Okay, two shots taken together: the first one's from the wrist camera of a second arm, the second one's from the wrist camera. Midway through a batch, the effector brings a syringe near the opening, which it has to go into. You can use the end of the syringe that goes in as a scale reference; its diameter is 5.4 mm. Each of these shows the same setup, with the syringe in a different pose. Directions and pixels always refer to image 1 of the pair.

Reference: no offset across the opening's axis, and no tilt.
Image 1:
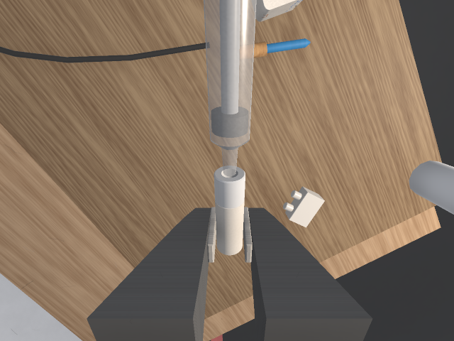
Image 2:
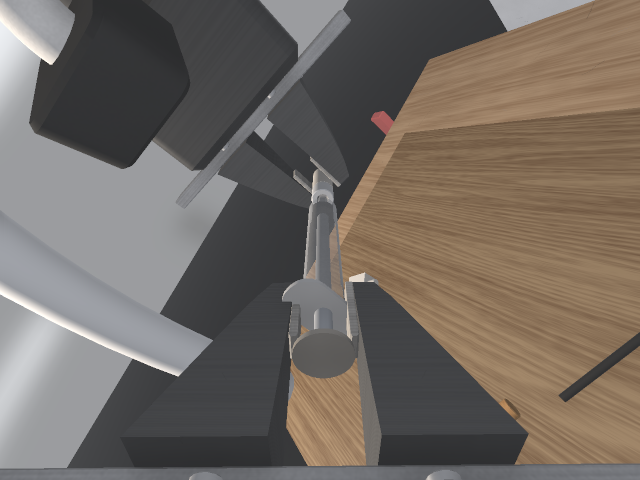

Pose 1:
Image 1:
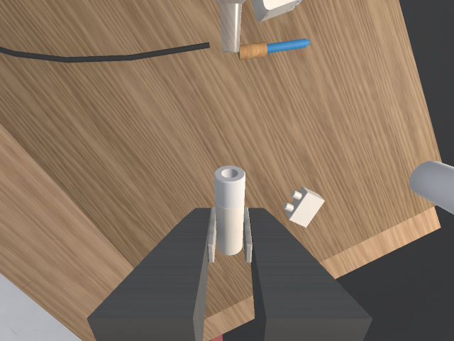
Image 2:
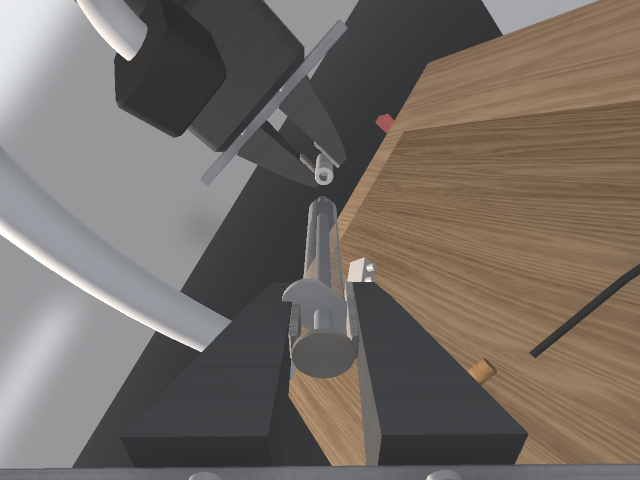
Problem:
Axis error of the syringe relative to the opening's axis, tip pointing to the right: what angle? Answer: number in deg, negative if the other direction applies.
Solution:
0
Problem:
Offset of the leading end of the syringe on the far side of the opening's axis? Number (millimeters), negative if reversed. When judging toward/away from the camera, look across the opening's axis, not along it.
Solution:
-0.1
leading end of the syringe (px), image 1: (230, 51)
